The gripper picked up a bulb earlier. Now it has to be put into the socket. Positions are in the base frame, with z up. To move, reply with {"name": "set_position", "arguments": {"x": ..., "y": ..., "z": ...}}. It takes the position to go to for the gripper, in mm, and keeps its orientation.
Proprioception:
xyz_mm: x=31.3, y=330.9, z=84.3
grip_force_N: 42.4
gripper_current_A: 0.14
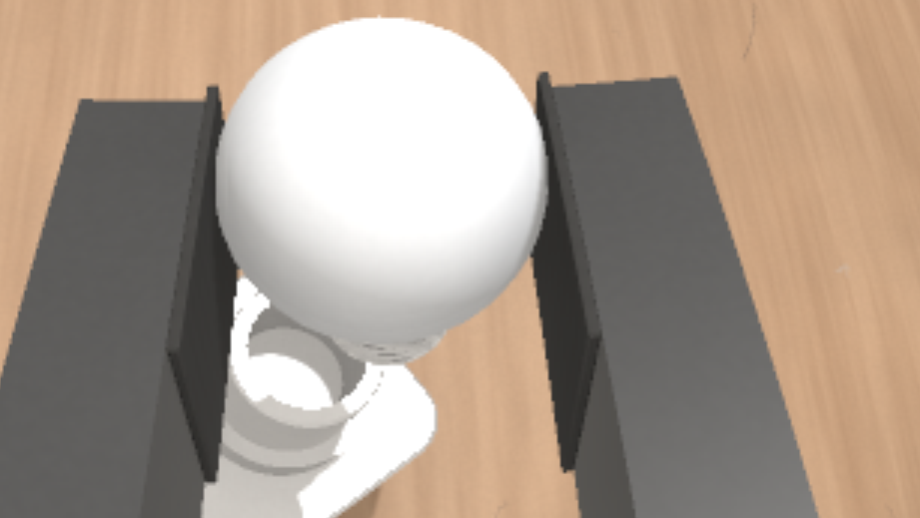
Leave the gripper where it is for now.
{"name": "set_position", "arguments": {"x": 31.3, "y": 330.9, "z": 84.3}}
